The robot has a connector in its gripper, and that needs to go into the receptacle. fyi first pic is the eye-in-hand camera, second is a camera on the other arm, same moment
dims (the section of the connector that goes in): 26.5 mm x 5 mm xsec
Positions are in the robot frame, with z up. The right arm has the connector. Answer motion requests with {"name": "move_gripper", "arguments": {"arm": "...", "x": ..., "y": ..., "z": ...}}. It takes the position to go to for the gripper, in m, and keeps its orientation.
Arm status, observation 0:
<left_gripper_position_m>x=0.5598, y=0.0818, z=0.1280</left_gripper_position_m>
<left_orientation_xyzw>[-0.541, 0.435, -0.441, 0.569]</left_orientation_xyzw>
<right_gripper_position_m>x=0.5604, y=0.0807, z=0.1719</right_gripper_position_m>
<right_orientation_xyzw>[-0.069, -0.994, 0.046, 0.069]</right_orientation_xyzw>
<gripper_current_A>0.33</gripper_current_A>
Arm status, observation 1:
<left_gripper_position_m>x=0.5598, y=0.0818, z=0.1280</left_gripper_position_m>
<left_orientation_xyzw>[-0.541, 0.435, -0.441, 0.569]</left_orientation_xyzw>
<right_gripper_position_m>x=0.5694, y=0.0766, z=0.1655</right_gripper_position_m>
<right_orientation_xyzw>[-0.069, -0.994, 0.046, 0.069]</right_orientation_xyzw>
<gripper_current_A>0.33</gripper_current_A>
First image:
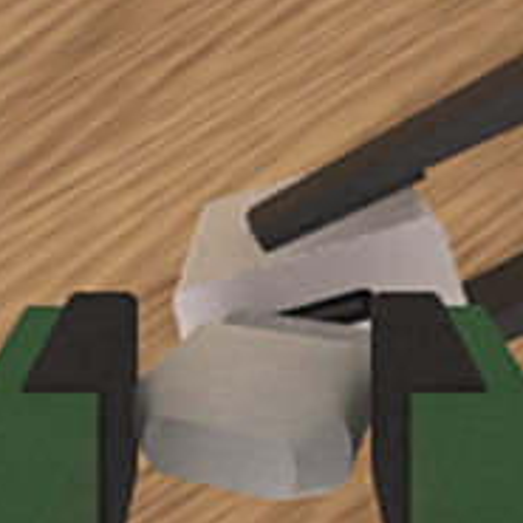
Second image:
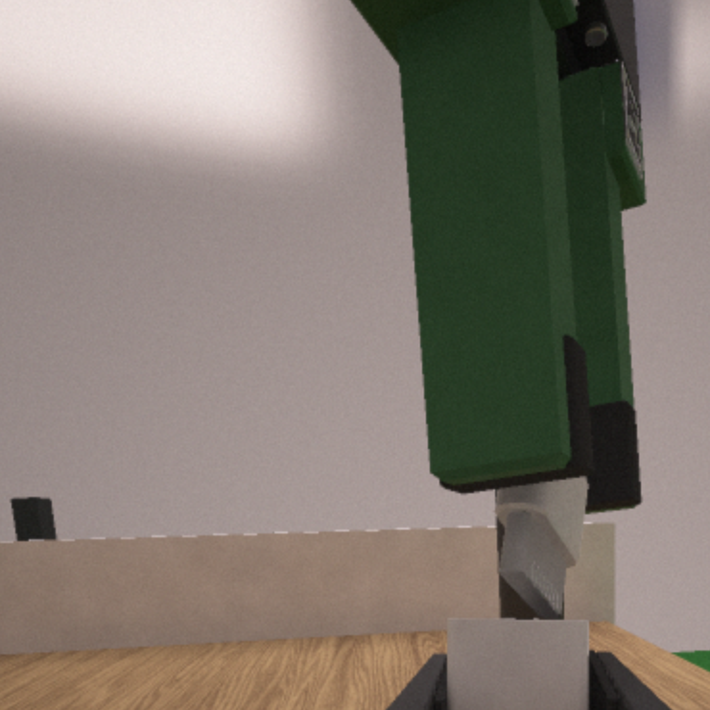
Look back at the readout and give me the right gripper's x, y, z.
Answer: x=0.5694, y=0.0766, z=0.1655
